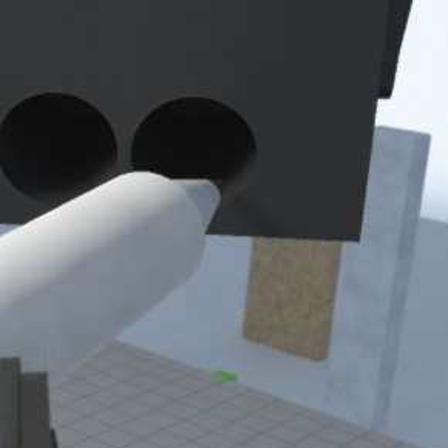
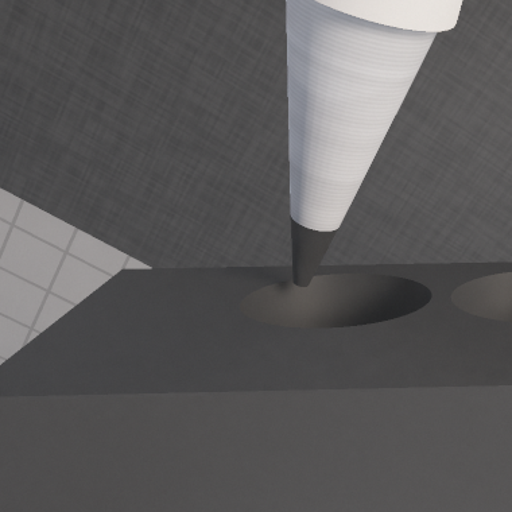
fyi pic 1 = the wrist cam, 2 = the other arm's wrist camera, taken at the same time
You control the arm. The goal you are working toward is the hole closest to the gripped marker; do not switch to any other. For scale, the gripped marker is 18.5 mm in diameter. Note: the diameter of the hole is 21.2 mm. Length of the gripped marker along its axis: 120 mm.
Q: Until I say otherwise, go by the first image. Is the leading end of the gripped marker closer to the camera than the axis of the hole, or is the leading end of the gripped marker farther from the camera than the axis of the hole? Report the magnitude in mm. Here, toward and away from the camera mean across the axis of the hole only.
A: 4.9 mm farther
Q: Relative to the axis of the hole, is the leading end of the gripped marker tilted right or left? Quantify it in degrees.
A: 18.5° right
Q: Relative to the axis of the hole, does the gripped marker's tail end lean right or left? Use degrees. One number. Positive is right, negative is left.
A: -18.5
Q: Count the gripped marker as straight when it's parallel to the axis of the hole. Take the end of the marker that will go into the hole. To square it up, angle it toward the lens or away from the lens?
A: Toward the lens
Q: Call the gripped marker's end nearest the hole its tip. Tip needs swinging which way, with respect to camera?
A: Toward the camera.
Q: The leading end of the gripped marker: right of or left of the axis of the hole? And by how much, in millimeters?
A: 5.0 mm right
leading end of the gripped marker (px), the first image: (220, 185)
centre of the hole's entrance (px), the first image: (193, 155)
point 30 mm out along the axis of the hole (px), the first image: (184, 238)
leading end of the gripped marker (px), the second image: (300, 282)
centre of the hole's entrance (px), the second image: (337, 298)
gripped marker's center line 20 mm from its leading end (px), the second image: (337, 122)
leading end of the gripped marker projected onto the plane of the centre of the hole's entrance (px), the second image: (301, 287)
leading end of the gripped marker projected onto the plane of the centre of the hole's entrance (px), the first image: (220, 184)
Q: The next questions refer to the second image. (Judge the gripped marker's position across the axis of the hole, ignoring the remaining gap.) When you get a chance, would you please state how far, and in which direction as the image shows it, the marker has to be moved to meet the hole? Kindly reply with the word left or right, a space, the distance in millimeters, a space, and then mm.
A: right 3.9 mm
